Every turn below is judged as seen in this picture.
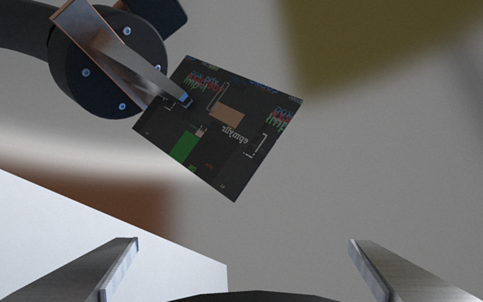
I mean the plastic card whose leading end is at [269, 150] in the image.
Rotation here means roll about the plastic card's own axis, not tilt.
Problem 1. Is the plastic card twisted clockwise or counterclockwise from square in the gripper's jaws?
counterclockwise
